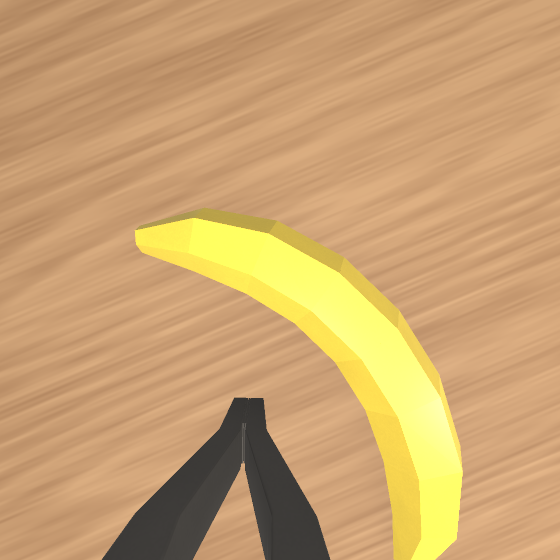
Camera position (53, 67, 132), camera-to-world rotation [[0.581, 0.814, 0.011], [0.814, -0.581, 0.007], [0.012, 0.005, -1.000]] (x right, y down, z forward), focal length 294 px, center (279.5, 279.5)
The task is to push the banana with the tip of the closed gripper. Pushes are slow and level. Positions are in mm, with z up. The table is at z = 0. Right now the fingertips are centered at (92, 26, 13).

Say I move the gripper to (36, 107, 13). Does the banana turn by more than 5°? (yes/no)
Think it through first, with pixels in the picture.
The push goes from (248, 415) to (331, 186).
In the picture, it goes mostly up.
The center of mass is at (344, 353).
The push's line passes left of the center of mass.
Pushing up, left of the center of mass, turns it clockwise.
Answer: yes

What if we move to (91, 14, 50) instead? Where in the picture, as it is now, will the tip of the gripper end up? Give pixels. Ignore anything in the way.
(200, 500)

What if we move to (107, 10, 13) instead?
(238, 469)

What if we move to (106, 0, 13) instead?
(216, 480)

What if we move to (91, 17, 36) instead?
(219, 462)

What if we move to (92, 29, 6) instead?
(256, 403)
